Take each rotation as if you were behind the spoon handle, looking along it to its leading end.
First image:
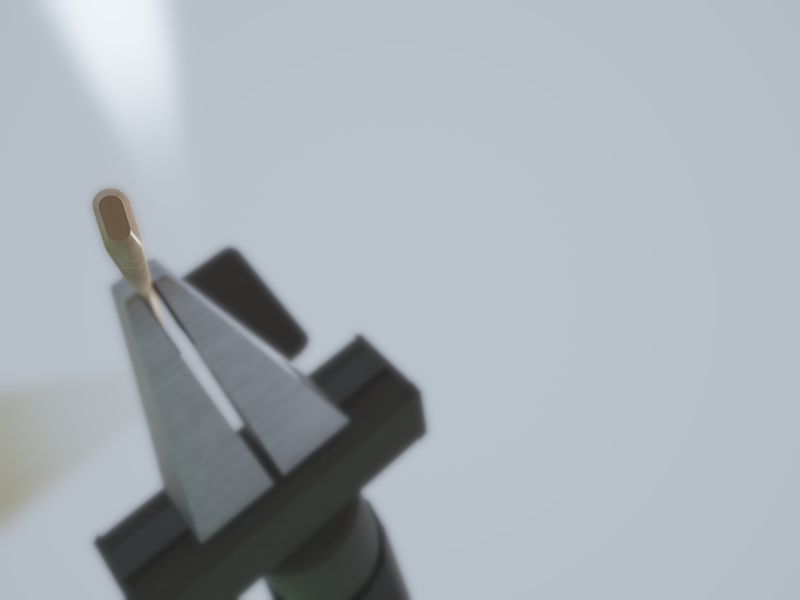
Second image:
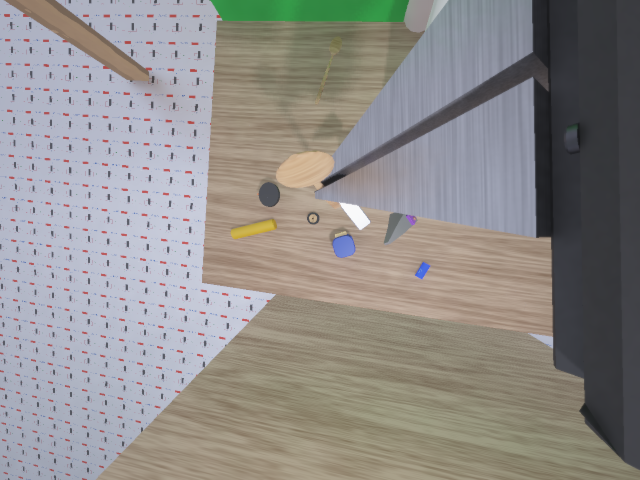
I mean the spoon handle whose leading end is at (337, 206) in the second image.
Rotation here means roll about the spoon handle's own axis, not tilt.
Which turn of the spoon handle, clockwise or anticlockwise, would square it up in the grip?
Clockwise
